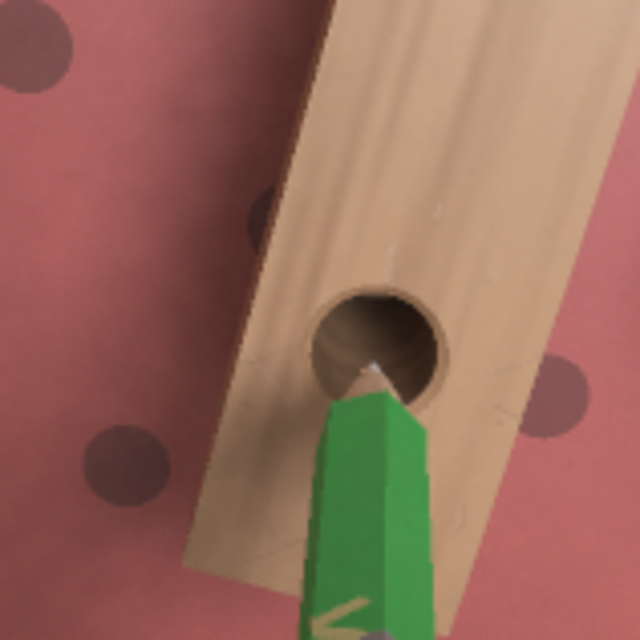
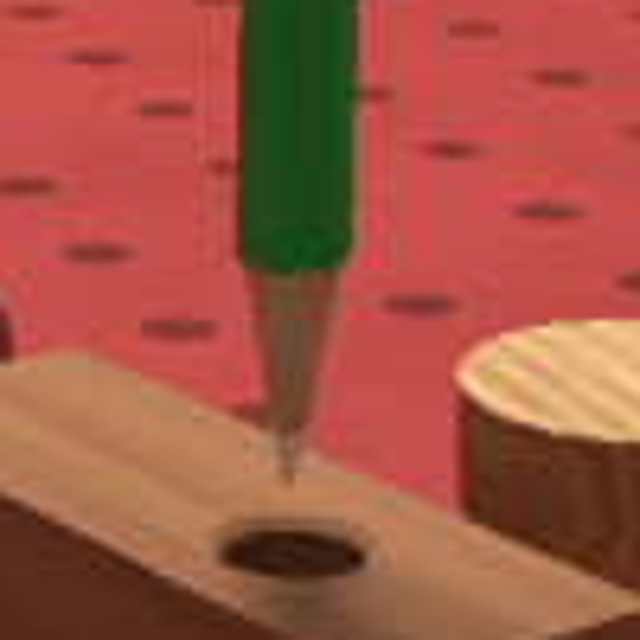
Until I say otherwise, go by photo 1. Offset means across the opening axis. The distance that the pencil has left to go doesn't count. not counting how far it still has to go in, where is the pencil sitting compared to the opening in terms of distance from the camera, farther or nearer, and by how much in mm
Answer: nearer, 0.7 mm
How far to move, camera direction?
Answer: 0.7 mm away from the camera.
